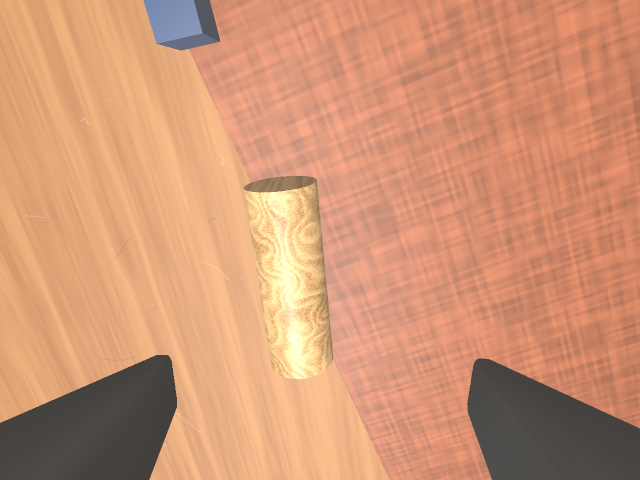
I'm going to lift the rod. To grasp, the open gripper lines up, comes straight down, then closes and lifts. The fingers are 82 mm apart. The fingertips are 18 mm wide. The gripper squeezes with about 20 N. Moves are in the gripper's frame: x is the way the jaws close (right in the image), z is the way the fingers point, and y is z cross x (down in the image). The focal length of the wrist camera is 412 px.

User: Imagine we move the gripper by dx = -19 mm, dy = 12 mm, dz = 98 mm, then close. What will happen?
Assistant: It's held firmly, and lifts cleanly.

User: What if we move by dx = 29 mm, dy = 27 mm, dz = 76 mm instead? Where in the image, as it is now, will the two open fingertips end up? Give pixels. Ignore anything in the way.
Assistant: (297, 322) and (471, 324)

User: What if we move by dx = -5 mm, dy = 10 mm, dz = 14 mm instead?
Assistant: (176, 377) and (434, 380)

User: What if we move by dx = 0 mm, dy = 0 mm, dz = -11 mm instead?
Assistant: (159, 410) and (485, 414)

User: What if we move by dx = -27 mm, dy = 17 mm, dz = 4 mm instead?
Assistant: (98, 416) and (369, 419)

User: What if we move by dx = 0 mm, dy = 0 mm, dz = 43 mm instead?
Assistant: (213, 306) and (432, 308)

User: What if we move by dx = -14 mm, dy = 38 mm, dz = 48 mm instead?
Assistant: (189, 379) and (385, 381)

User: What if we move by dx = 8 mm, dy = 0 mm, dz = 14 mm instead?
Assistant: (215, 352) and (481, 355)

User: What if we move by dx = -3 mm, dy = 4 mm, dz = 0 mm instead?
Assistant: (165, 391) and (458, 395)
